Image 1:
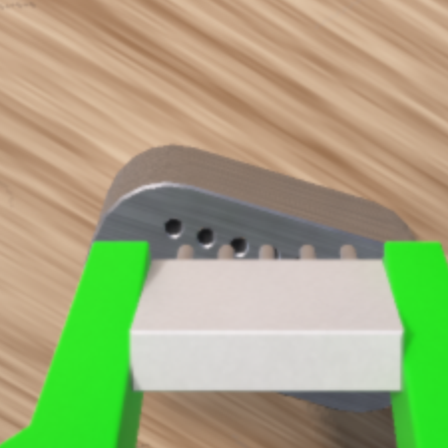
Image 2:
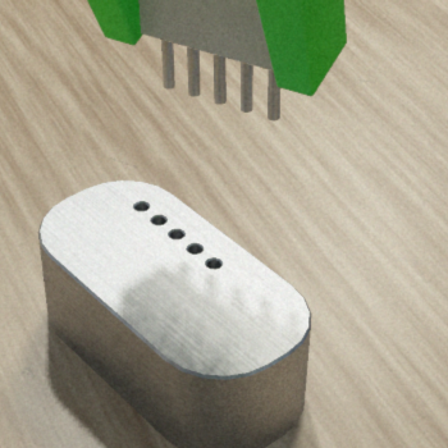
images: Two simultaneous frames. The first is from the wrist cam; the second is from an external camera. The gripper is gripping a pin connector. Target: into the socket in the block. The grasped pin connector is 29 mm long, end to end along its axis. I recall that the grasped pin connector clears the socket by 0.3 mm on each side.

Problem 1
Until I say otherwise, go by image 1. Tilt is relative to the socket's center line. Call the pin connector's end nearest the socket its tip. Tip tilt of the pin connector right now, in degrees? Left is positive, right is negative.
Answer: -3°
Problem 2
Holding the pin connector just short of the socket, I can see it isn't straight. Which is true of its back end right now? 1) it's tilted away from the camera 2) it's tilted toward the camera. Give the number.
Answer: 2
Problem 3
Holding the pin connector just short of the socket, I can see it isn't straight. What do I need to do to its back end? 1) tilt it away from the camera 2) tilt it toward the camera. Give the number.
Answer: 1
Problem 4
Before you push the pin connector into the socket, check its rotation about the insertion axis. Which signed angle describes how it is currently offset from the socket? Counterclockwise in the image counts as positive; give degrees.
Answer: +18°
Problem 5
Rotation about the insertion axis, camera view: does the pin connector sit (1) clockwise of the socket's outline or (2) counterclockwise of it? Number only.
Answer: 2
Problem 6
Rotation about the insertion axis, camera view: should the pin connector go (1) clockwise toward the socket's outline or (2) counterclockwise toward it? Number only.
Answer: 1
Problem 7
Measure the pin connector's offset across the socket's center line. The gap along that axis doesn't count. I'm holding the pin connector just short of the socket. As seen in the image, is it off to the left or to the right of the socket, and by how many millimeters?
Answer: To the right, 4 mm
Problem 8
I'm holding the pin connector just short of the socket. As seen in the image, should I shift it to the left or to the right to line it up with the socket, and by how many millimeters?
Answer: To the left, 4 mm
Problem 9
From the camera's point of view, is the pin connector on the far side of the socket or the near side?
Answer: The near side
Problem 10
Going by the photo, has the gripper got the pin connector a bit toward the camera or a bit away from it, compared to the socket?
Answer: A bit toward the camera, 9 mm.
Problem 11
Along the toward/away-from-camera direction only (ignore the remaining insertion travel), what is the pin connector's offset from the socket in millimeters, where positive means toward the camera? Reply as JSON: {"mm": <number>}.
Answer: {"mm": 9}
